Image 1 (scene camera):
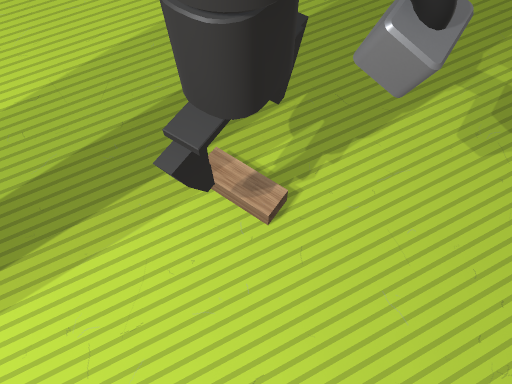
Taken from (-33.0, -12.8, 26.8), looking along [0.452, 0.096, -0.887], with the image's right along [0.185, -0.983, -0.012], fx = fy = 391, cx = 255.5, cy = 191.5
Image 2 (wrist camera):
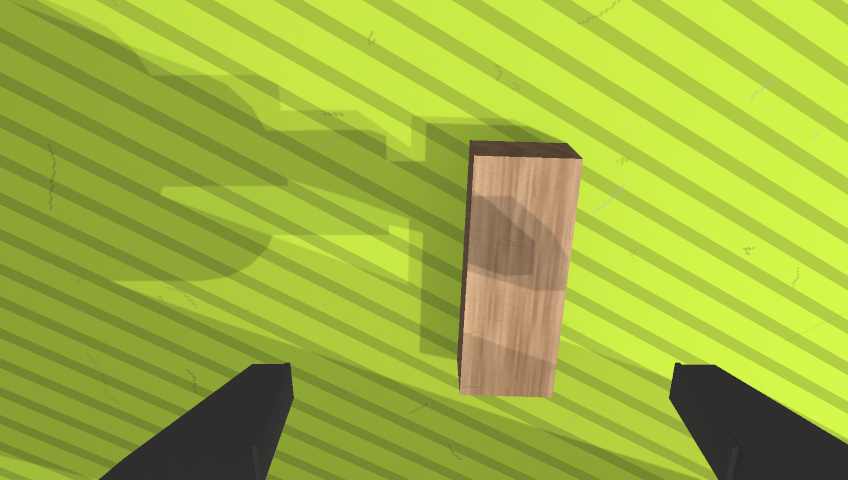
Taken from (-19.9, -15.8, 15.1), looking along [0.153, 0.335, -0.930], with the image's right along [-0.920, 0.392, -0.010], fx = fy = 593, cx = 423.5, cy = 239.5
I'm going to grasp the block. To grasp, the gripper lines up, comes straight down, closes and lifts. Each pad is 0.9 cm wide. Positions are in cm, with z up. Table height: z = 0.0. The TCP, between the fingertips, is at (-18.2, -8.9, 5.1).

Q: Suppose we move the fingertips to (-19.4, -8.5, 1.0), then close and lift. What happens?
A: It's held firmly, and lifts cleanly.

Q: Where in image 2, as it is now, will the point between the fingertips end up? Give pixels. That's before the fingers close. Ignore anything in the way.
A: (518, 283)

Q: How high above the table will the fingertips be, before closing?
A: 1.0 cm

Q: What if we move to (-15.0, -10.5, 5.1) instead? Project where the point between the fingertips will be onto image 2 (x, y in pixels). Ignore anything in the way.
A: (304, 371)

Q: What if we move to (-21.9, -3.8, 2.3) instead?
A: (674, 423)

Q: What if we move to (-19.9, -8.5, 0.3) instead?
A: (531, 267)
